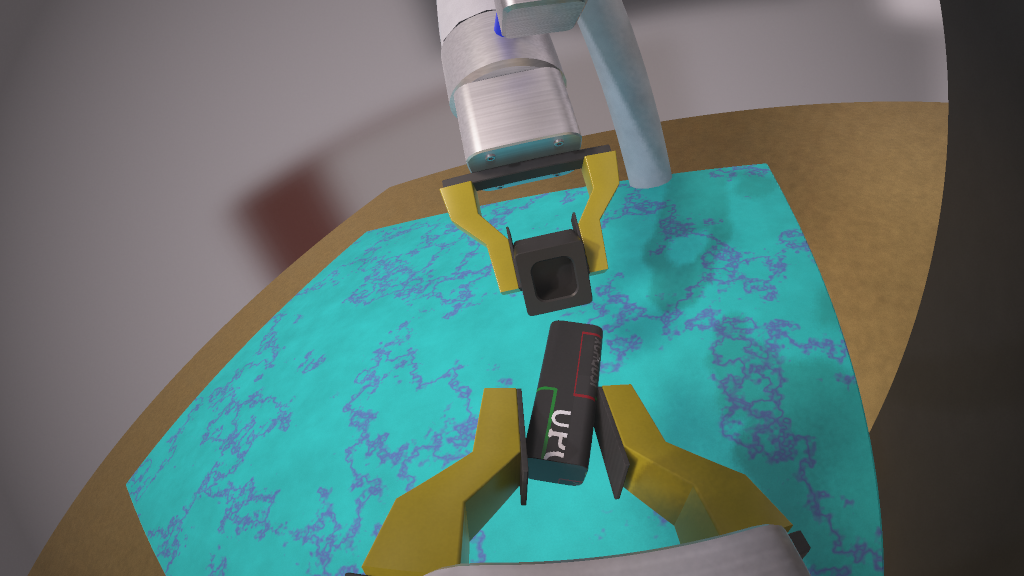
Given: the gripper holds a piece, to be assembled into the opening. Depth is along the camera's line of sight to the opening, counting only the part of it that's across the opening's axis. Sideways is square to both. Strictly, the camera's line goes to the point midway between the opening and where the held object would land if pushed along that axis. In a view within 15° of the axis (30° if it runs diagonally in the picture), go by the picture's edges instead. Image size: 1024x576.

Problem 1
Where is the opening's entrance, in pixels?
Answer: (555, 279)
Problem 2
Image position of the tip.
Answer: (575, 339)
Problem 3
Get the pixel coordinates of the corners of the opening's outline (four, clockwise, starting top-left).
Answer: (530, 264), (571, 255), (578, 293), (538, 302)
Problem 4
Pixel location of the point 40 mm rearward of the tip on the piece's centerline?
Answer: (557, 449)
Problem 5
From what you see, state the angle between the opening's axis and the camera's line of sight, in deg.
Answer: 21°
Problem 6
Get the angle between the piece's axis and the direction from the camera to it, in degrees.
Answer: 51°
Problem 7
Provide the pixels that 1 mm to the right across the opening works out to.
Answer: 2.1
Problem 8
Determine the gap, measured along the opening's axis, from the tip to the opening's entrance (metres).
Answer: 0.0585 m
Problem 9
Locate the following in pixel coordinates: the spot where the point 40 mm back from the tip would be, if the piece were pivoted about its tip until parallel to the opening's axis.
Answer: (601, 415)
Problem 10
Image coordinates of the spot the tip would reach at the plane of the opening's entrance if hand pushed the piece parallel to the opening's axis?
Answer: (553, 279)
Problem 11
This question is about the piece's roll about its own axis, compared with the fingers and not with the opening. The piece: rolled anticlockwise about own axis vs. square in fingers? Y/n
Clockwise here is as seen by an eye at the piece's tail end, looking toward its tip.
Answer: yes
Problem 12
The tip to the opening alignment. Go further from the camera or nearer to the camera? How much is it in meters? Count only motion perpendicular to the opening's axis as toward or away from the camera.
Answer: further, 0.0004 m
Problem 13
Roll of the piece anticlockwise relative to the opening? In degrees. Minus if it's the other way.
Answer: -13
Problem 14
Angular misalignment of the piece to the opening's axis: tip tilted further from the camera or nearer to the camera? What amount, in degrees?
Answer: nearer, 17°
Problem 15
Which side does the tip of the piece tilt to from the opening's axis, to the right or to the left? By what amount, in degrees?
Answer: right, 21°
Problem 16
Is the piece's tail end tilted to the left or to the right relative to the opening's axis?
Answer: left
